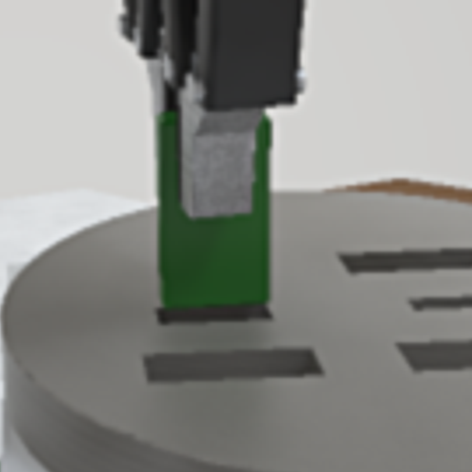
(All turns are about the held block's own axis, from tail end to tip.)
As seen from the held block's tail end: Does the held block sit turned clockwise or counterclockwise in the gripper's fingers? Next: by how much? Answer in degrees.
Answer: 8° clockwise
